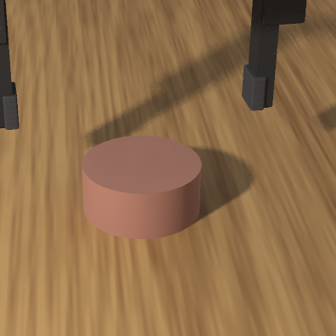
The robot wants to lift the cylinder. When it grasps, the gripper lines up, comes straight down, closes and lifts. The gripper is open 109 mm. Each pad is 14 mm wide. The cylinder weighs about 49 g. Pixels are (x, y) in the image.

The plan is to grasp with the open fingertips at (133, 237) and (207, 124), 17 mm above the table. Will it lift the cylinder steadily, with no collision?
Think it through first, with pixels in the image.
Way in: clear.
The fingers overlap it by 7 mm from their tips.
Width at the pads: 51 mm
Once gripped, the pads press on it about 15° from head-on.
Weight: about 49 g
Center of mass: (141, 185), 14 mm horizontally from the middle of where it's gripped
The pads can hold that.
Answer: Yes
